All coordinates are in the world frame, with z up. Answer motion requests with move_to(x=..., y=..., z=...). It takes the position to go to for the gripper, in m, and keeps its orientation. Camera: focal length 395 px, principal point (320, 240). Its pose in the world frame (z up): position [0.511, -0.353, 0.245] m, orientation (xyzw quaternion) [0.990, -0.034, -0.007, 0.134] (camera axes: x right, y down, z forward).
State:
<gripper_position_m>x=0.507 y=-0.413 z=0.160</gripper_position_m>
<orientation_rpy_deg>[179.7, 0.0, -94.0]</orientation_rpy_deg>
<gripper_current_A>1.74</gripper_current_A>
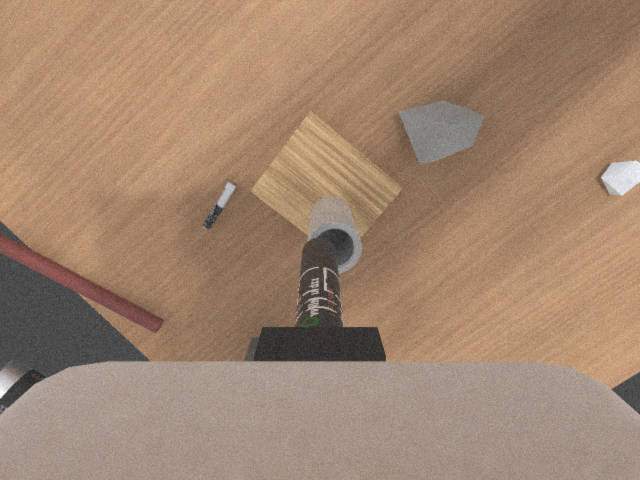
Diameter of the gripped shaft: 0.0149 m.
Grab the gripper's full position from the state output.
x=0.507 y=-0.413 z=0.160
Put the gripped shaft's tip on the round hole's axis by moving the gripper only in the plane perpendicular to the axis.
move_to(x=0.514, y=-0.414, z=0.160)
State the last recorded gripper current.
1.74 A
